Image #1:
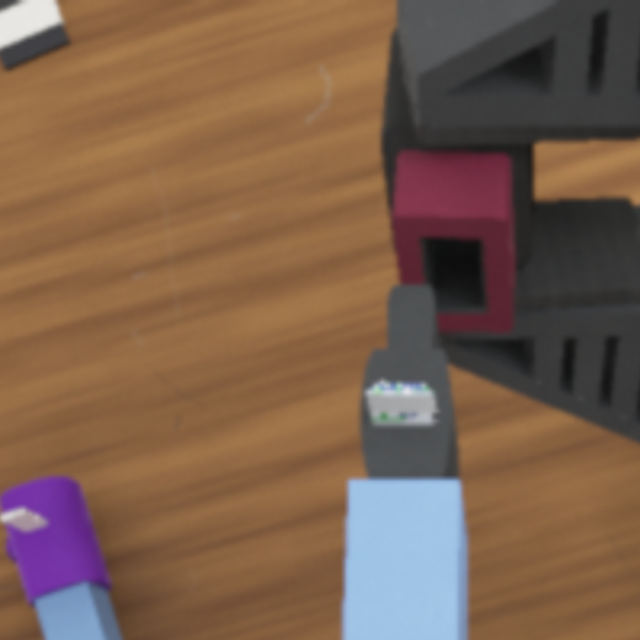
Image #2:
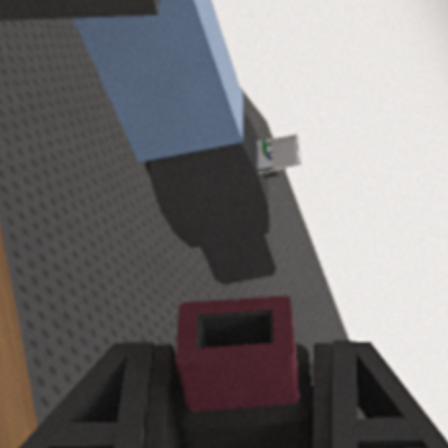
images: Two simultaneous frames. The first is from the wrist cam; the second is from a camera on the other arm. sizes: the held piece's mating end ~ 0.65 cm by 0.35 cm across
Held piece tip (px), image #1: (415, 306)
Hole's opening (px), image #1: (454, 276)
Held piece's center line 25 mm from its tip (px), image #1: (408, 588)
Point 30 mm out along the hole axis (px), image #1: (437, 567)
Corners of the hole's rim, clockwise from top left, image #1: (424, 240), (478, 241), (483, 310), (431, 309)
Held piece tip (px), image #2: (248, 270)
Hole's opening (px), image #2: (235, 328)
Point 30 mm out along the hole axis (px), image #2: (193, 78)
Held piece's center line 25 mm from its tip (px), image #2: (167, 62)
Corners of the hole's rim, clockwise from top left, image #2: (200, 316), (269, 311), (270, 340), (199, 345)
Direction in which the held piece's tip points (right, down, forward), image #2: [0.13, 0.62, 0.77]
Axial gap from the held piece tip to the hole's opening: 6 mm
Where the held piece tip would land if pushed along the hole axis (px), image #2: (254, 309)
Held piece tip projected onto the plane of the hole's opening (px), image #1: (418, 256)
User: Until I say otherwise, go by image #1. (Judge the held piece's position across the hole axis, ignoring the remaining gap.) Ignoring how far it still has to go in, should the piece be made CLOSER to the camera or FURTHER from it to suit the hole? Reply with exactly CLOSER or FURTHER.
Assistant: FURTHER
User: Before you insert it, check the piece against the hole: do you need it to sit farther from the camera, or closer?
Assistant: Farther
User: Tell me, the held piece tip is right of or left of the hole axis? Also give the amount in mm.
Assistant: Left, 3 mm
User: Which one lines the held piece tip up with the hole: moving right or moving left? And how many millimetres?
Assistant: Right, 3 mm
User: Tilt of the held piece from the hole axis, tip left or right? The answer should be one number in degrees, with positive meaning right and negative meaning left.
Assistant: -2
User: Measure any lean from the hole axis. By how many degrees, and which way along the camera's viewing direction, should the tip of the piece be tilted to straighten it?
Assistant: 10° away from the camera
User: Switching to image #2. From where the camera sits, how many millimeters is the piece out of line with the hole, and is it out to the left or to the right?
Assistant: 2 mm, to the right
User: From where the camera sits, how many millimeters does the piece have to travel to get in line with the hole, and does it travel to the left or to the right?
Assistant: 2 mm, to the left
